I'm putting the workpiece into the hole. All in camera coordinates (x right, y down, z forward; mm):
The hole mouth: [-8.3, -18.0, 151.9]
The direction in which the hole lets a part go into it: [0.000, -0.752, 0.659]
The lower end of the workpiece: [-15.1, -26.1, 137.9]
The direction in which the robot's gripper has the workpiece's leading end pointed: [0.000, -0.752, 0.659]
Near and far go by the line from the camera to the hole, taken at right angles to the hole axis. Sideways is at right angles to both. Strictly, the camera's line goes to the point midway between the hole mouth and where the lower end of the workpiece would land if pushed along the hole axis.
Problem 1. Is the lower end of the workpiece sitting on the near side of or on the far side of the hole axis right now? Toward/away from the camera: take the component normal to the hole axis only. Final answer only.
Near side
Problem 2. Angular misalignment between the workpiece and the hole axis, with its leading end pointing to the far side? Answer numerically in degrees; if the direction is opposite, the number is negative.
0.0
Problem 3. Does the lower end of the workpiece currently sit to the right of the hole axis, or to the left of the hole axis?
Left
